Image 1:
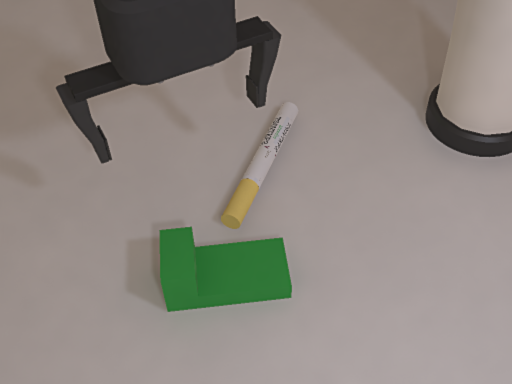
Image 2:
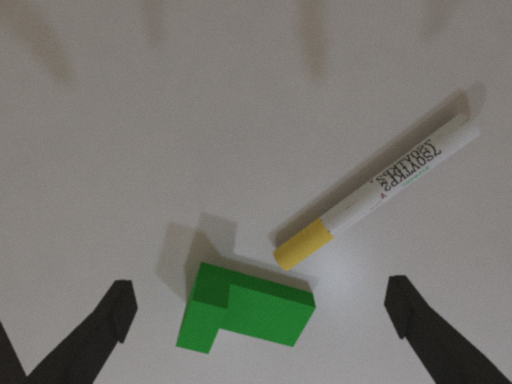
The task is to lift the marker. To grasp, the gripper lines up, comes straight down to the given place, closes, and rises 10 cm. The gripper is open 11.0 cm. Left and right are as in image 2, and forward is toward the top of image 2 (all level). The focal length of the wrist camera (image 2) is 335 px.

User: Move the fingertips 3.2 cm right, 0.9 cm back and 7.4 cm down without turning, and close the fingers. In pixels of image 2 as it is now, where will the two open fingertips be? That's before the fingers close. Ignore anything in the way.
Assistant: (223, 224) and (392, 221)

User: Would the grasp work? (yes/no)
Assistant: yes

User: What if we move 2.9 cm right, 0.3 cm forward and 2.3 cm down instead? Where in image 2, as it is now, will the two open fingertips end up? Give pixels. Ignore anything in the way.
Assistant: (208, 257) and (429, 253)

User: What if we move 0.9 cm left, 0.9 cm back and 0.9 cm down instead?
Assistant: (125, 293) and (357, 290)

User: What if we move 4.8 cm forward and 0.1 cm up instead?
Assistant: (114, 197) and (408, 191)

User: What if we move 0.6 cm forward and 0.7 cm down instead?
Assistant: (138, 273) and (382, 269)

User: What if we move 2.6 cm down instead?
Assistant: (152, 257) and (367, 253)

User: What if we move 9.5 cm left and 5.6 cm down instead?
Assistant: (4, 227) and (190, 224)

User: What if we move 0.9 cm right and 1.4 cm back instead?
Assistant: (159, 317) and (400, 313)
